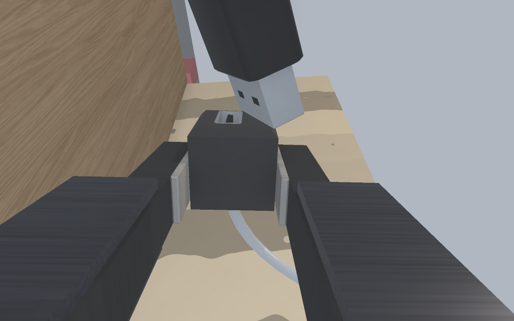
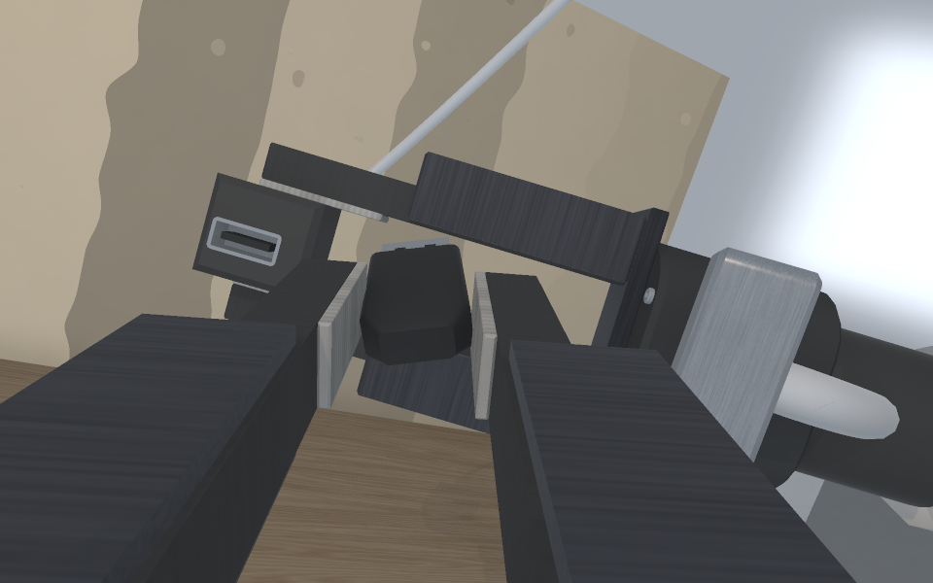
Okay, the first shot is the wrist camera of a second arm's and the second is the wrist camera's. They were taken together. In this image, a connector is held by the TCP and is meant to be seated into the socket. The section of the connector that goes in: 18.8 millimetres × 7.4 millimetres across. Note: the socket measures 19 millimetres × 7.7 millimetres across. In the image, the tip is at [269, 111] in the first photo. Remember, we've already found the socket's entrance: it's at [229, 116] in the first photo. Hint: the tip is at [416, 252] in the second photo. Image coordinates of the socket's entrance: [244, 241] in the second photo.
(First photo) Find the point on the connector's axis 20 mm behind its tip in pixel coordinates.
[240, 21]
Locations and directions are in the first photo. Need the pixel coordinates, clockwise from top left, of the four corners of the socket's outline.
[221, 111], [239, 111], [238, 123], [217, 122]
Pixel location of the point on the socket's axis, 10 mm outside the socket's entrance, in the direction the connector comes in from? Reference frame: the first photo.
[229, 91]
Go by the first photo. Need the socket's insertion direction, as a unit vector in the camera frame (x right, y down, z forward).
[-0.03, 0.93, 0.36]
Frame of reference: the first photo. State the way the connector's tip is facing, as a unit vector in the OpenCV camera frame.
[0.31, 0.82, 0.48]
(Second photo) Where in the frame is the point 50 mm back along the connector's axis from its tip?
[417, 344]
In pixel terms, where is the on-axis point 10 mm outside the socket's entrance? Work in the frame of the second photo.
[232, 241]
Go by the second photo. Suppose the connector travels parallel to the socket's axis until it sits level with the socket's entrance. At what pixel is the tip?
[419, 251]
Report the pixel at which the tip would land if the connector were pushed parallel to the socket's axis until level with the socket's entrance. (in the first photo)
[266, 167]
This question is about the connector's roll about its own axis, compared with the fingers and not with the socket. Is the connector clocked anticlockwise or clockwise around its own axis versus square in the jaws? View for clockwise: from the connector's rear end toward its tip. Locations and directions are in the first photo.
Anticlockwise
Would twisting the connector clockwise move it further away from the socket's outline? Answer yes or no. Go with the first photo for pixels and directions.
No
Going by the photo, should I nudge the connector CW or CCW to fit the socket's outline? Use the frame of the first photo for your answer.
Nudge it 23° CW.
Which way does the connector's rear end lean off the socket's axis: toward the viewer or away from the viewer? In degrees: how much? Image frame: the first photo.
Toward, 9 deg
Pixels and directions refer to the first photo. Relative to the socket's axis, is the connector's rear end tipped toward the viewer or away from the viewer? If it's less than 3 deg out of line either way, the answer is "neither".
Toward
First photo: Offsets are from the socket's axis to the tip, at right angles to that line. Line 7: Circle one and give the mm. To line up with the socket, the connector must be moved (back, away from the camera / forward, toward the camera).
Back, away from the camera, 51.9 mm
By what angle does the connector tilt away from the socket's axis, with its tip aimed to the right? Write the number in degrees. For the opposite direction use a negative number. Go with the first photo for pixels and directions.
20
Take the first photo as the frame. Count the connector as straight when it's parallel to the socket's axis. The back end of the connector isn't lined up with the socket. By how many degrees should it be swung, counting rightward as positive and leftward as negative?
+20°
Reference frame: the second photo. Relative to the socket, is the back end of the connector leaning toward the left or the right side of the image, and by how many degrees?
Toward the right side, 3 degrees
